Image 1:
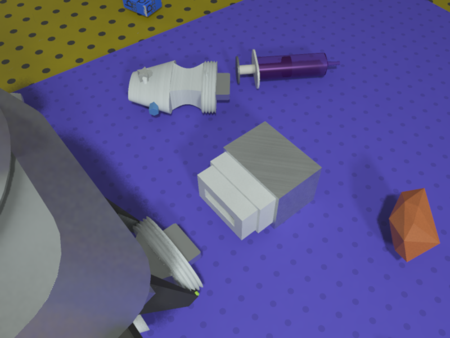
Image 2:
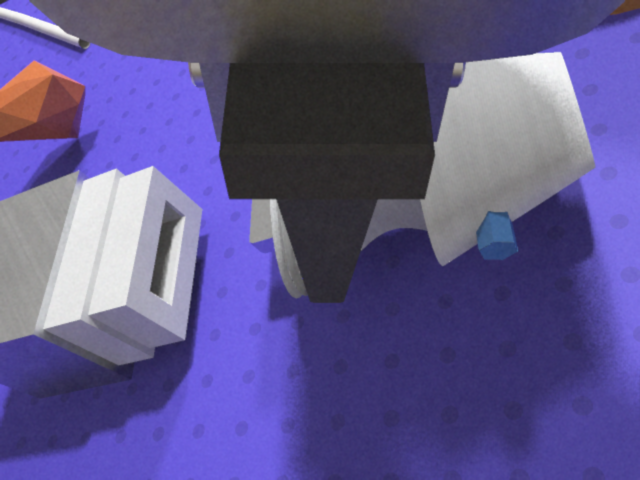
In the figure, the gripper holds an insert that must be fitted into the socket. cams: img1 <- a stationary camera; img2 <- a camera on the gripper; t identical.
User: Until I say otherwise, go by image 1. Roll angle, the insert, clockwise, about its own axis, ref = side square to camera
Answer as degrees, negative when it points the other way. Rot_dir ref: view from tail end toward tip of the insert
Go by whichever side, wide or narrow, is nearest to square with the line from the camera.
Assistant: -27
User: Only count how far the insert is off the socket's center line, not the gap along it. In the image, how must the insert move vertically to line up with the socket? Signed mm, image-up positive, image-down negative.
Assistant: +5 mm
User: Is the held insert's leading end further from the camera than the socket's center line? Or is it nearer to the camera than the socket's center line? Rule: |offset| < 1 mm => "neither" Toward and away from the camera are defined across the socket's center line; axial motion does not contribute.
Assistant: nearer
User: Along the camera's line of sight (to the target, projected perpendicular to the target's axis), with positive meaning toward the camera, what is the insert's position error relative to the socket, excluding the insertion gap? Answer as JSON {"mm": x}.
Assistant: {"mm": 2}
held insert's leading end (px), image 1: (188, 239)
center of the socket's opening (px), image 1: (219, 207)
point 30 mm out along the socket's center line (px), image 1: (179, 235)
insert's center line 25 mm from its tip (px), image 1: (152, 264)
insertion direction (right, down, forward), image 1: [0.78, -0.50, 0.38]
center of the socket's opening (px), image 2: (168, 251)
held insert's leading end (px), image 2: (257, 207)
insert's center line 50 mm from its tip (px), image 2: (444, 148)
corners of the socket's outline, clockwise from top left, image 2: (166, 202), (184, 216), (170, 303), (151, 290)
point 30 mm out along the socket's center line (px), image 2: (263, 222)
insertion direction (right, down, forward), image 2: [-0.89, 0.25, 0.37]
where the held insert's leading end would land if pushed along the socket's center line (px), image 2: (171, 233)
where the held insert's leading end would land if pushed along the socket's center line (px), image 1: (225, 213)
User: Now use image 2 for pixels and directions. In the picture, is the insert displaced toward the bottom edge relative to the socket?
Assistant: No
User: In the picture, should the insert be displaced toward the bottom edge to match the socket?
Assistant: Yes
